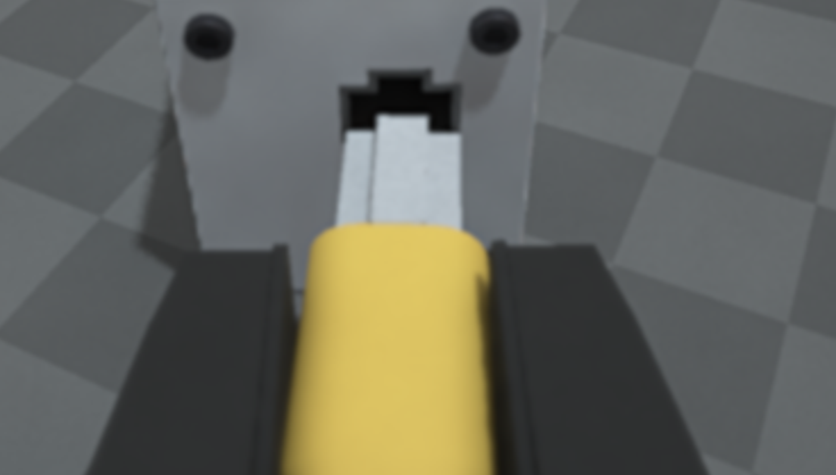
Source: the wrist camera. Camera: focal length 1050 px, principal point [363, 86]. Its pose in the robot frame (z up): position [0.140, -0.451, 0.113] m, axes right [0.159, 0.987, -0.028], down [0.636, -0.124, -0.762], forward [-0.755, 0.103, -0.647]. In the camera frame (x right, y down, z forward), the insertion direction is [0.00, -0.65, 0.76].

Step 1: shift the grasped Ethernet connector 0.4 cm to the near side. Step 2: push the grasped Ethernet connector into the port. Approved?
No. That move goes the wrong way. Swing the grasped Ethernet connector's back end 3° right, pivoting on its leading end. Shift the grasped Ethernet connector 0.4 cm to the far side. Then push it straight in.
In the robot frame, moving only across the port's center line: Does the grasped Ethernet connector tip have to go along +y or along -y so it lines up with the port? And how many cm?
0.0 cm
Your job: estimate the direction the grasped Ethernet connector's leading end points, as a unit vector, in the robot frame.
[-0.98, 0.22, -0.03]
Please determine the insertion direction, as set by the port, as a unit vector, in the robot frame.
[-0.99, 0.16, 0.00]
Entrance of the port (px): [400, 113]
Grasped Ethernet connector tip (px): [403, 154]
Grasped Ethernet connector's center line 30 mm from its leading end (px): [391, 400]
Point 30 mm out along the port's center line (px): [407, 327]
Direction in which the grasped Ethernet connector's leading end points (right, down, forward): [0.06, -0.63, 0.78]
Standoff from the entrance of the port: 1.1 cm
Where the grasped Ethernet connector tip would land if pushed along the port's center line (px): [401, 88]
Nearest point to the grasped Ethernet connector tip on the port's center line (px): [402, 179]
